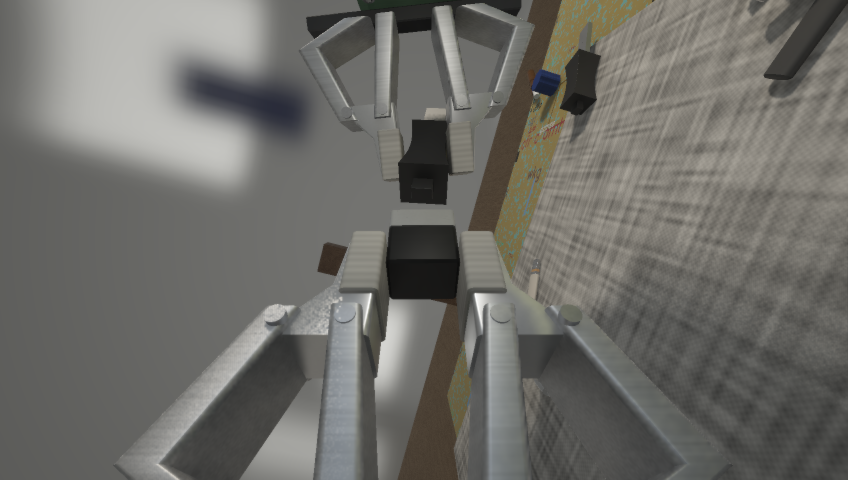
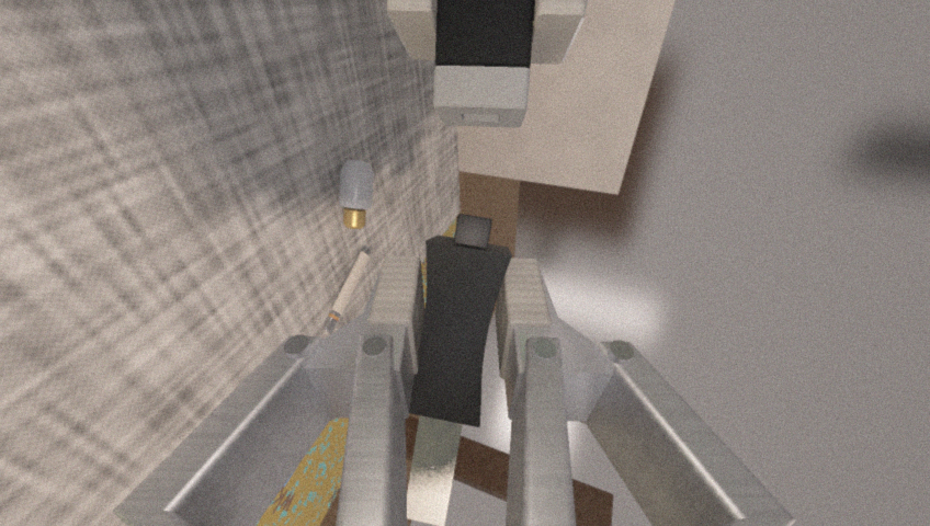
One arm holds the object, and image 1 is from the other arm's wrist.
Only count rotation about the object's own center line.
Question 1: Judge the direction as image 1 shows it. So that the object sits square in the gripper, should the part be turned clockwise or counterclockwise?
counterclockwise
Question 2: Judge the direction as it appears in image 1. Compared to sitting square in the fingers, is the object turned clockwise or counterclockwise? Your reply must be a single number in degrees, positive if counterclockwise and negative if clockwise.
-5
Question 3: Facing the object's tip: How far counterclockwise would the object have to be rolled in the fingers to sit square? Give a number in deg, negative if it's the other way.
5
